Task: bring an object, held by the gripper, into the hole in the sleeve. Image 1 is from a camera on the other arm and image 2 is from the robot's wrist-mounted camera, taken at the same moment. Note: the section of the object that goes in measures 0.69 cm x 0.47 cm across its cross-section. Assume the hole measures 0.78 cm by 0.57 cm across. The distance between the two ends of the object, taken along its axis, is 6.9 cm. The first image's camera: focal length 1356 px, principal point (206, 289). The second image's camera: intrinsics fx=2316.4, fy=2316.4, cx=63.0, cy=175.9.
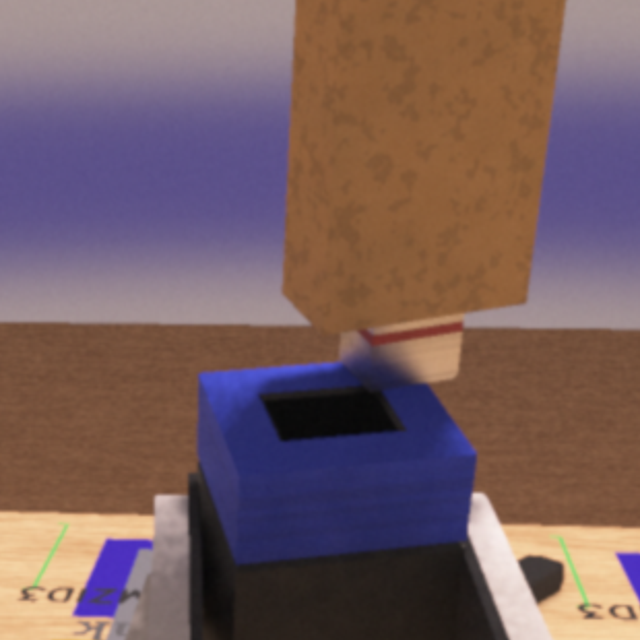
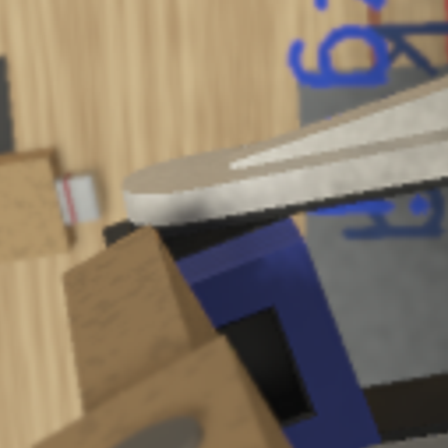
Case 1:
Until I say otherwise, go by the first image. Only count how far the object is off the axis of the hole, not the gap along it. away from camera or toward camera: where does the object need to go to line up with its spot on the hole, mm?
toward camera, 6 mm

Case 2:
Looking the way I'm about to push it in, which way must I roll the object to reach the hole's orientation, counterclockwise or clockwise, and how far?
Clockwise, 9°.

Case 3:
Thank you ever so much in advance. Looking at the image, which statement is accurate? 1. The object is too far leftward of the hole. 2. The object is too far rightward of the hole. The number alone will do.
2

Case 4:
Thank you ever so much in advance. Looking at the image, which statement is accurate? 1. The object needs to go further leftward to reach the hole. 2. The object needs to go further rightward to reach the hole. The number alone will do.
1

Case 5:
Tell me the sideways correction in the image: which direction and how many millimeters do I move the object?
Left, 4 mm
